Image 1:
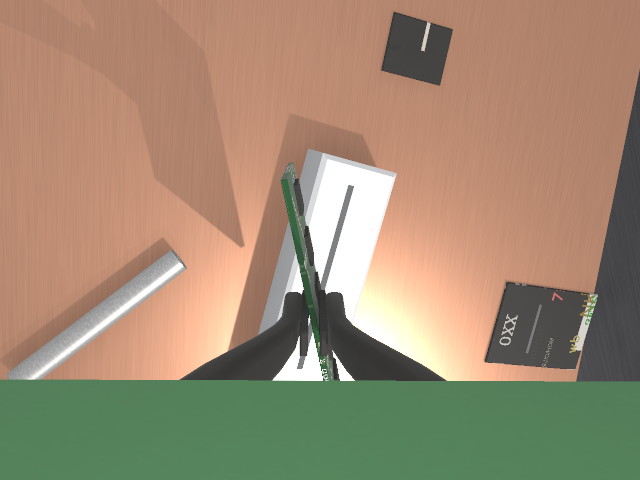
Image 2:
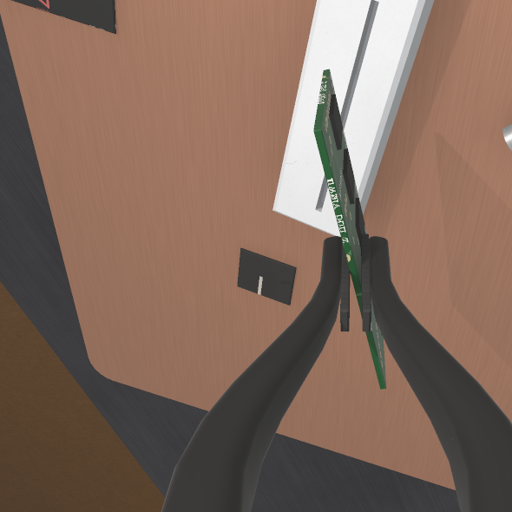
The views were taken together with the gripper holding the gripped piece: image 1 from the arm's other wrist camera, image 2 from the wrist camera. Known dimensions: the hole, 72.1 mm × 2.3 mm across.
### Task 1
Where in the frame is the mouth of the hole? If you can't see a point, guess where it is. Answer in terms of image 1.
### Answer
(324, 279)
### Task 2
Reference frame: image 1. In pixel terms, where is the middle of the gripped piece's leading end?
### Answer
(314, 274)
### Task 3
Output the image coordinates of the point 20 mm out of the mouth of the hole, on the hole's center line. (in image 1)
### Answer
(342, 296)
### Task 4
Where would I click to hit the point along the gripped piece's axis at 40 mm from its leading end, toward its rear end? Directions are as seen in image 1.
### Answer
(314, 321)
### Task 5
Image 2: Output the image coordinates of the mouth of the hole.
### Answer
(343, 118)
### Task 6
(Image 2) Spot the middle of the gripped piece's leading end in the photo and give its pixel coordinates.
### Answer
(355, 195)
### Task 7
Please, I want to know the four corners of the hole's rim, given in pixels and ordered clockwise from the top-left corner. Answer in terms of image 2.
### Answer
(370, 2), (378, 4), (321, 210), (315, 208)
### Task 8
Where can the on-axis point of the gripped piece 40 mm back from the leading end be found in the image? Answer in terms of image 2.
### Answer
(355, 279)
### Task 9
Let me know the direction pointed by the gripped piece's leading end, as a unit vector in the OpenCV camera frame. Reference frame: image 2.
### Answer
[0.00, -0.56, 0.83]
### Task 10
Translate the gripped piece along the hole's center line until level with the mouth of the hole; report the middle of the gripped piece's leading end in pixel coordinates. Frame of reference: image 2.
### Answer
(381, 156)
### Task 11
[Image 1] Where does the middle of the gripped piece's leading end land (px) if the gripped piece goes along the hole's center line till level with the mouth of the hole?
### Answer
(291, 252)
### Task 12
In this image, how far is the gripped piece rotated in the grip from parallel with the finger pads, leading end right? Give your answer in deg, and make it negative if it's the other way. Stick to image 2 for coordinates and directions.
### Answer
0
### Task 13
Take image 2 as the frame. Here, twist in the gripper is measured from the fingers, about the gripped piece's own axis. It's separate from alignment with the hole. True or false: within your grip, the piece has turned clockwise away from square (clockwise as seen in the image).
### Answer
False
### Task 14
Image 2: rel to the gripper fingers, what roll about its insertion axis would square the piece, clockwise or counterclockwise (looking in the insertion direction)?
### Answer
clockwise
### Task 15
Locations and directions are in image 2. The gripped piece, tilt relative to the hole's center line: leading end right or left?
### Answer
left
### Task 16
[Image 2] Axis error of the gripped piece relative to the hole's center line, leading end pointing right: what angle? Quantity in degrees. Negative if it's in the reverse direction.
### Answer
-17
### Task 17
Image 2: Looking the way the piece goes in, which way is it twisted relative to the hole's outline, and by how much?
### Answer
Counterclockwise, 27°
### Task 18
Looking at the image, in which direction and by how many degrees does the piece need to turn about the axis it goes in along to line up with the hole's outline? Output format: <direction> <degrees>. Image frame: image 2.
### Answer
clockwise 27
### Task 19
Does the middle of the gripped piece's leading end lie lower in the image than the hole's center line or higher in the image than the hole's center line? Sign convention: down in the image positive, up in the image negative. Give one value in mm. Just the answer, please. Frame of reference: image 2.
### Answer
11.3
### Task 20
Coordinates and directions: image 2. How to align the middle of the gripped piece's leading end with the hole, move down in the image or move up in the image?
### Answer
up
